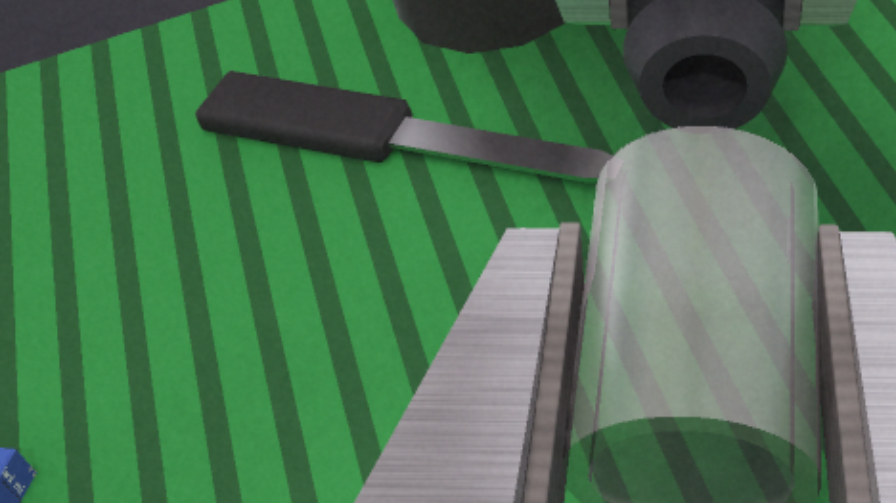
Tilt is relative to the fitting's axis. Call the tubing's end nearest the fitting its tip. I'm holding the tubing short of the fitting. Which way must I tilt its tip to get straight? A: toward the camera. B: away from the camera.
B

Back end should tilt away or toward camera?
toward

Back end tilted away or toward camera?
away

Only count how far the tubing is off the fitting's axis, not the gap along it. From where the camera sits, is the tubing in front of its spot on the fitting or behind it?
behind

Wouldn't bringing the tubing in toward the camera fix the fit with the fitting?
Yes

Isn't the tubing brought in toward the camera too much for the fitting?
No

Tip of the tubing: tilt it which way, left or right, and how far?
2.4° to the left

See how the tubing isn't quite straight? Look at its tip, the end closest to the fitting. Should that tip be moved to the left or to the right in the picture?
Left

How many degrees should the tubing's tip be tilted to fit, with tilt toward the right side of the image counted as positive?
-2.4°
